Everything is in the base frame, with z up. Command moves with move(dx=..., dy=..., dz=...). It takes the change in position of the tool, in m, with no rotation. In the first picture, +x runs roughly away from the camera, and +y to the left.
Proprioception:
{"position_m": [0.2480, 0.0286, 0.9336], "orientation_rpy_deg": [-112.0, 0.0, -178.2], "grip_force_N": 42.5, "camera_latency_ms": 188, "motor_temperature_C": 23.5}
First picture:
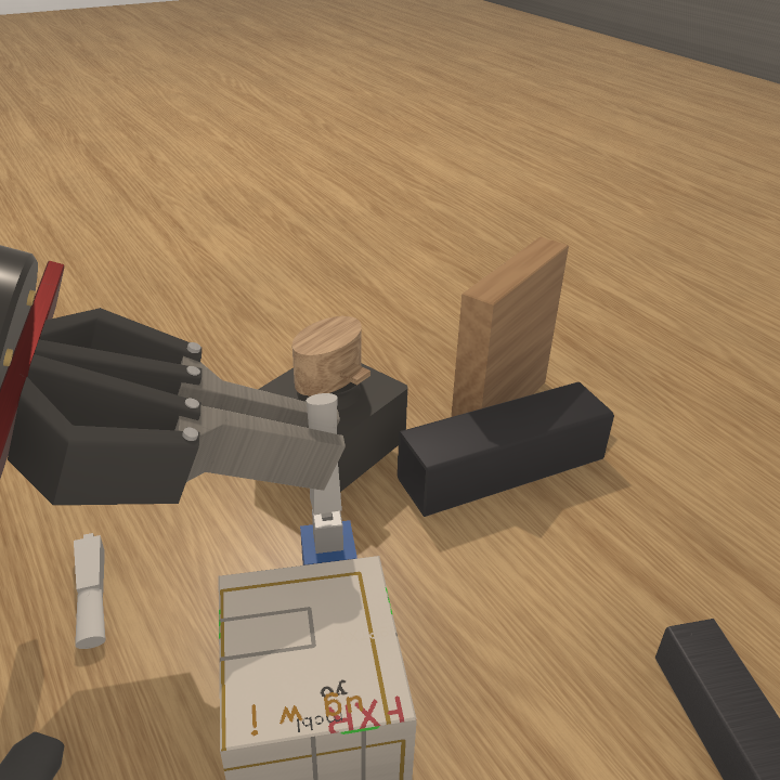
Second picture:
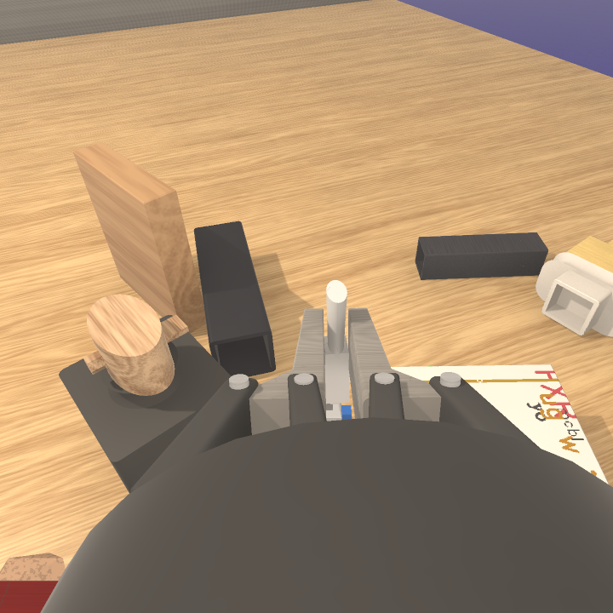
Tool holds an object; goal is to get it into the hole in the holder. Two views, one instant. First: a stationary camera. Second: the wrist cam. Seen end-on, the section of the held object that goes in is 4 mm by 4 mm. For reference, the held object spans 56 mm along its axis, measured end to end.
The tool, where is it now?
[0.2480, 0.0286, 0.9336]
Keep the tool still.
move(dx=0.0000, dy=0.0000, dz=0.0000)
